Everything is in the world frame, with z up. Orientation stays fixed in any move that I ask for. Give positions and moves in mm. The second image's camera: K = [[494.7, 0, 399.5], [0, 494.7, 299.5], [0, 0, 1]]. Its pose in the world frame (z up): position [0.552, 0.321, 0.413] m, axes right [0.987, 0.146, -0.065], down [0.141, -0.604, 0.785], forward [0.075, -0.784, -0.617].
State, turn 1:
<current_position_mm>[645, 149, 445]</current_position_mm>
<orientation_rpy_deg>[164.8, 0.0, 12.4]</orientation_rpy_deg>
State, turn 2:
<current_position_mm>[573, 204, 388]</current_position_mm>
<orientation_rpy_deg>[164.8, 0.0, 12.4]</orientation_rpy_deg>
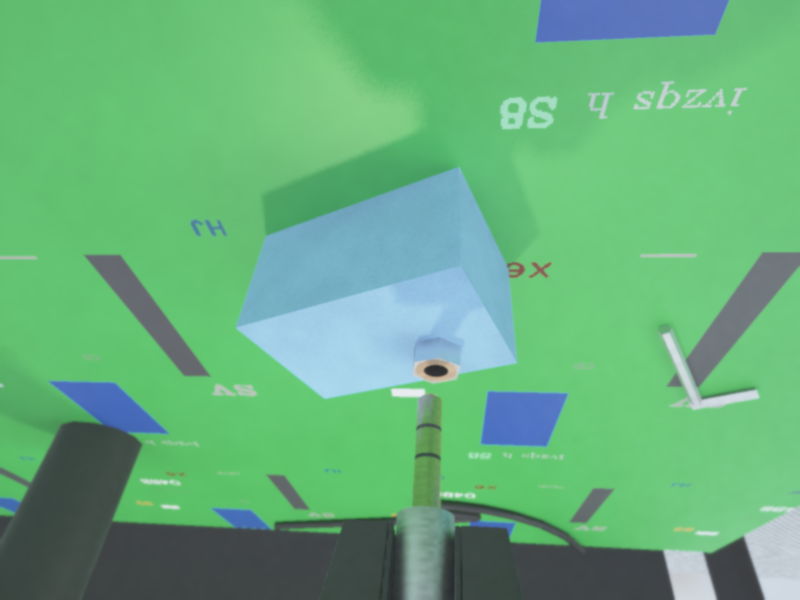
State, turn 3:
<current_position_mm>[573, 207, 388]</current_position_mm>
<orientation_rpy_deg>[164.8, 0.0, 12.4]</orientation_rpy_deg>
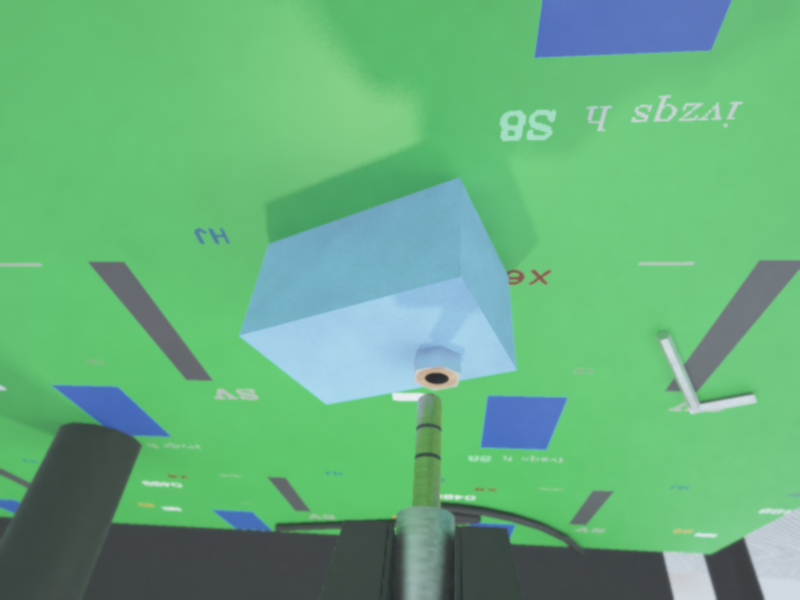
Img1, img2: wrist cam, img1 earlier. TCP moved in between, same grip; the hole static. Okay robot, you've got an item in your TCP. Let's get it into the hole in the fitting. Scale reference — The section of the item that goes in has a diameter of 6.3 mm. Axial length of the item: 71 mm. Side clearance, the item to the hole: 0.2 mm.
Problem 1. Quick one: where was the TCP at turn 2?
[573, 204, 388]
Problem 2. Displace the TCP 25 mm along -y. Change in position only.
[0, -25, 0]
